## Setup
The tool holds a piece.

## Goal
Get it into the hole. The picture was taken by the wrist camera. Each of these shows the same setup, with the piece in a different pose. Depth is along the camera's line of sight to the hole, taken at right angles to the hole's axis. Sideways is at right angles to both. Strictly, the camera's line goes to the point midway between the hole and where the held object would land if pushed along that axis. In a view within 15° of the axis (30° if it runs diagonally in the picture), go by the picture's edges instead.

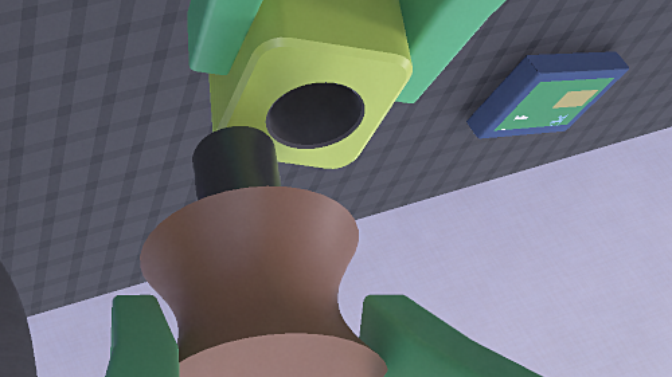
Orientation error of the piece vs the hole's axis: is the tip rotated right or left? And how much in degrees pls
Left, 3°
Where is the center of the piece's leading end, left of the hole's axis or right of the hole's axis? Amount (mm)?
Left, 14.5 mm
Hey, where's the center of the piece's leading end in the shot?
(233, 152)
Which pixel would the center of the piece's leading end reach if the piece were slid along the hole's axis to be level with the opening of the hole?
(232, 141)

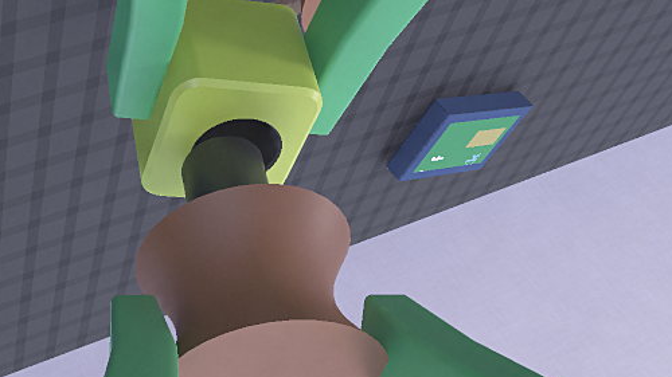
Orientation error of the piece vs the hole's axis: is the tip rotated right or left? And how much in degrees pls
0°
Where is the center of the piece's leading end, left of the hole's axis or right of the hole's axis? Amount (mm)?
Left, 3.0 mm
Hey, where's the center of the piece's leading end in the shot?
(221, 163)
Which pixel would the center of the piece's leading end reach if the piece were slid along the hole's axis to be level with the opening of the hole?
(219, 156)

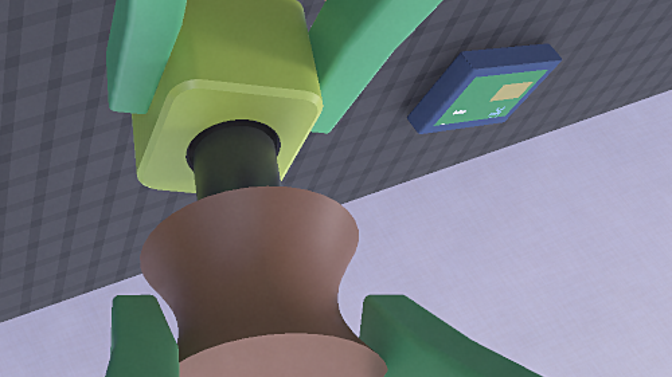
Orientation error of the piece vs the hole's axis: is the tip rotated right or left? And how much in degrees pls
0°
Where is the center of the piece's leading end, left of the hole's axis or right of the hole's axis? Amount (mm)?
0.0 mm
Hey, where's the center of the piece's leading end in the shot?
(233, 152)
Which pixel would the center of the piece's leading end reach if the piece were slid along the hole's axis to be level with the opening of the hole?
(232, 151)

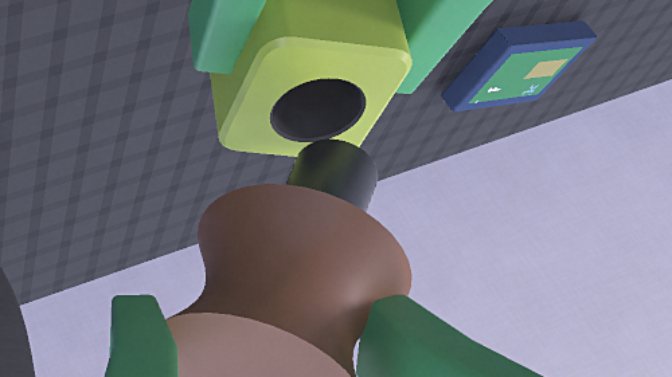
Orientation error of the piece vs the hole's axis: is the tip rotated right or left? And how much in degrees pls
Right, 23°
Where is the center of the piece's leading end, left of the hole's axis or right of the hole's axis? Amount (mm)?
Right, 1.4 mm
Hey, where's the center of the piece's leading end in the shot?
(337, 168)
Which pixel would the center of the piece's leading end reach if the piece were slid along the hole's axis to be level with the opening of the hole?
(328, 126)

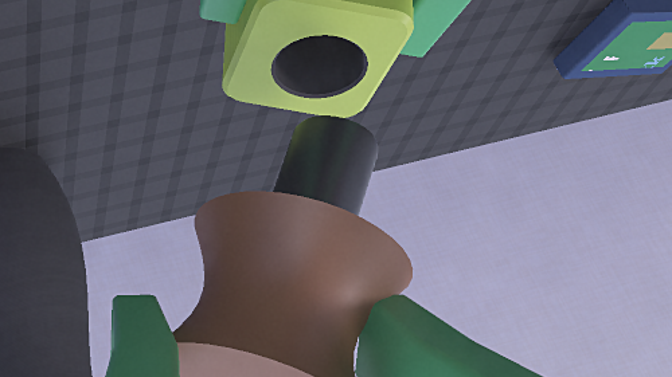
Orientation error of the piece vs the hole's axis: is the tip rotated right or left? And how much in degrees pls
Right, 15°
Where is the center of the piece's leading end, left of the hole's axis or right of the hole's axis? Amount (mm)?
Right, 3.0 mm
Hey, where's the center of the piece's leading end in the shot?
(336, 139)
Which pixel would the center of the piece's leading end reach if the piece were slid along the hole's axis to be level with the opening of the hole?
(336, 64)

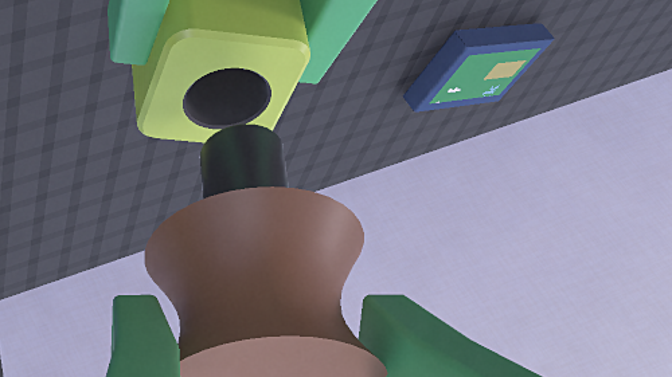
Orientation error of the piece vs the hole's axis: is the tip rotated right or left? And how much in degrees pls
Right, 2°
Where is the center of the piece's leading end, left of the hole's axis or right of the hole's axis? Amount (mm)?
Right, 1.2 mm
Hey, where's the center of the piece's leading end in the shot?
(240, 149)
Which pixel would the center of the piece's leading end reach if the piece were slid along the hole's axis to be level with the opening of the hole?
(230, 79)

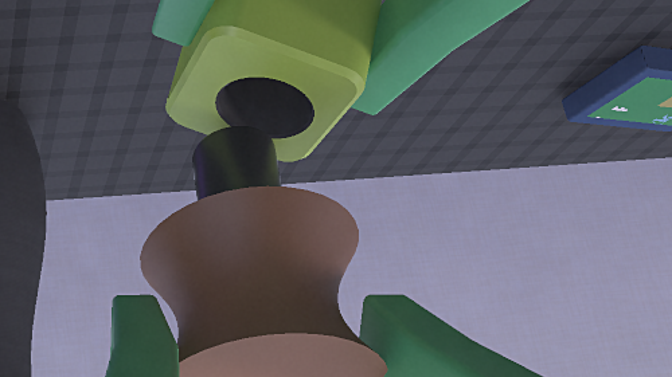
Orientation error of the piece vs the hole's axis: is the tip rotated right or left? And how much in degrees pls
Left, 17°
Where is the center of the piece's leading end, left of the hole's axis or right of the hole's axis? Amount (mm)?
Left, 3.4 mm
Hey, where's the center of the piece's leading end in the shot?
(233, 152)
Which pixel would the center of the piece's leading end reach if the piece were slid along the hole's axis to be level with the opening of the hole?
(236, 138)
